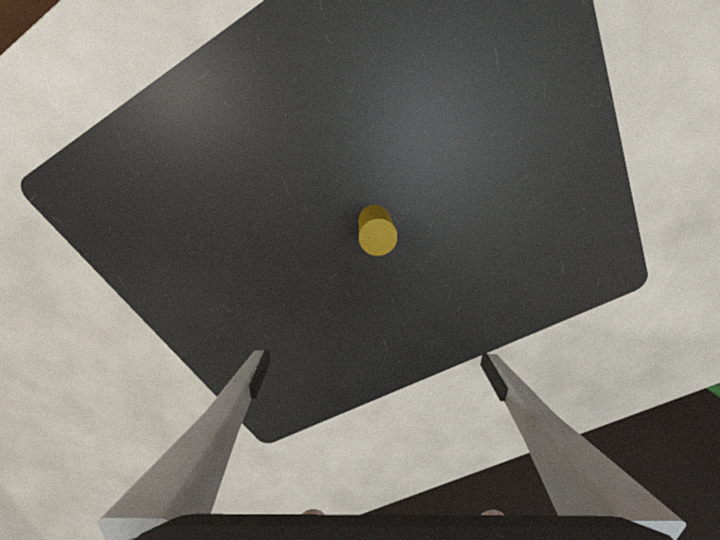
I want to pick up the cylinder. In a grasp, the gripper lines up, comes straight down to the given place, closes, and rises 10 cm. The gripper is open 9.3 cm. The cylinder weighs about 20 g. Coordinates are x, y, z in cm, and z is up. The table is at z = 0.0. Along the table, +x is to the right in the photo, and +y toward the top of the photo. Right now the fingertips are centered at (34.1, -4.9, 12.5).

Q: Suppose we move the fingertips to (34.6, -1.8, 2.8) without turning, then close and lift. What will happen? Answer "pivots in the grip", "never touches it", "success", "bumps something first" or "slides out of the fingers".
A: success

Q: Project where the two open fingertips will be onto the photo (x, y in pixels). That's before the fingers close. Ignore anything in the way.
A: (307, 228) and (441, 231)

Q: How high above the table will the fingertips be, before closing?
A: 2.8 cm

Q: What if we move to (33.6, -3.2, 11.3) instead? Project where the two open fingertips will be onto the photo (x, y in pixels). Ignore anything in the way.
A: (260, 308) and (464, 311)

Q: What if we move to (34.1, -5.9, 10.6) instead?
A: (282, 347) and (464, 349)
